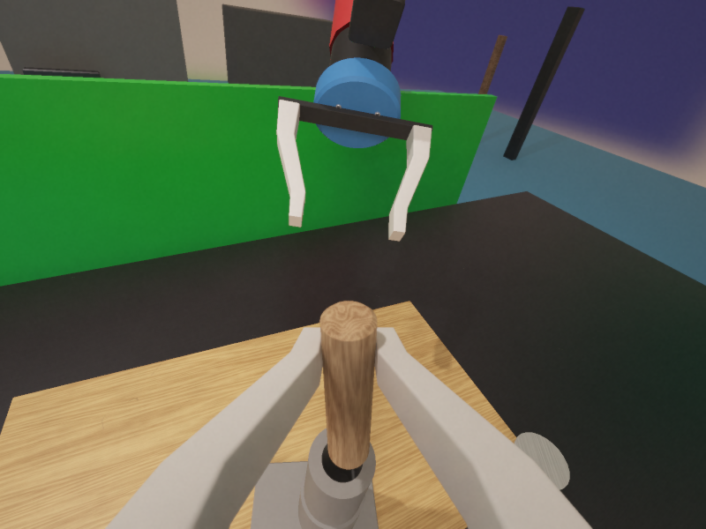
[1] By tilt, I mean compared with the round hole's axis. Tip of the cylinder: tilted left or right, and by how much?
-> Right by 9°
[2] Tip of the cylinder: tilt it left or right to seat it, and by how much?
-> Left by 9°
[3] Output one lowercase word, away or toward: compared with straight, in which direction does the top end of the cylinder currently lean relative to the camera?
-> away
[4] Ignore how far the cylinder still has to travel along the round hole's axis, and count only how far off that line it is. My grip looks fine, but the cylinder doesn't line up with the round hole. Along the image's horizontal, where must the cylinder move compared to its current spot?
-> To the left of it.
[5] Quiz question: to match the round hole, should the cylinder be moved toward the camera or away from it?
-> Toward it
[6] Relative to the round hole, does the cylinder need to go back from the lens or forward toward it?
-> Forward toward the lens, 3.2 mm.
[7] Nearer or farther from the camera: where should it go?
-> nearer
